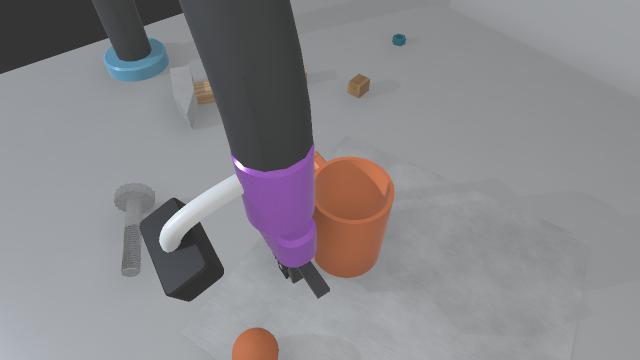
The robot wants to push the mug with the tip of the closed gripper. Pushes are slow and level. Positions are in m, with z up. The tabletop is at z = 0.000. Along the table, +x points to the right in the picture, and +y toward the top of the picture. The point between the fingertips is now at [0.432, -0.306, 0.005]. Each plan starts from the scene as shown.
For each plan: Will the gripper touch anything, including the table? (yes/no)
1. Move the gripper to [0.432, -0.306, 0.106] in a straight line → no
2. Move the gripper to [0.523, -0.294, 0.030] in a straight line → yes
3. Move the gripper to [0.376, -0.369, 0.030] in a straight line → no
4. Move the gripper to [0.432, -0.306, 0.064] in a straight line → no
